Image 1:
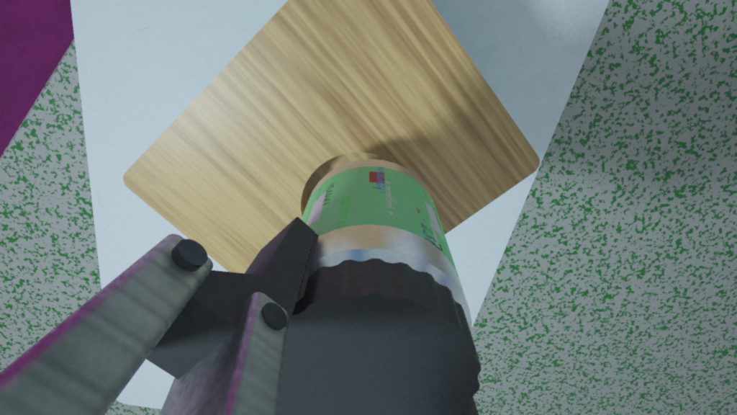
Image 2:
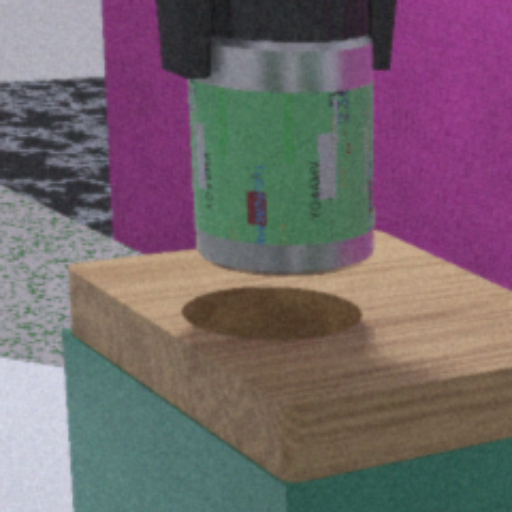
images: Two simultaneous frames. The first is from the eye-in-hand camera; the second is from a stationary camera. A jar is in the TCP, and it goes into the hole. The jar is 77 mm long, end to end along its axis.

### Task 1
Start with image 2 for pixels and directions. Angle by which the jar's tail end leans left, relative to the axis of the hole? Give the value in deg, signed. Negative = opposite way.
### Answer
1
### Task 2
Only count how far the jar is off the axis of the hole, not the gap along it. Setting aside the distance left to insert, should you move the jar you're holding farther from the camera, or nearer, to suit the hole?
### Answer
Farther
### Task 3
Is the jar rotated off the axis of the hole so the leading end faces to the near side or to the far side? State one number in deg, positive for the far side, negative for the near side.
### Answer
-1
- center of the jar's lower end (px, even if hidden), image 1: (370, 218)
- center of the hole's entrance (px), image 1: (359, 209)
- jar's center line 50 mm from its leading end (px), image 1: (369, 300)
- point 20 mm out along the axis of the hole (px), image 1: (358, 230)
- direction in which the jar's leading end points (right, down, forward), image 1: [0.01, -0.44, 0.90]
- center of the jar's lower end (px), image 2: (286, 254)
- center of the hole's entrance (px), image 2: (273, 312)
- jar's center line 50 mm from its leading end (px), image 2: (281, 83)
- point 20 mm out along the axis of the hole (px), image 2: (272, 247)
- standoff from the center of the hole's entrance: 20 mm
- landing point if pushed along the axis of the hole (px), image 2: (286, 318)
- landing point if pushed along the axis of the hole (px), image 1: (370, 198)
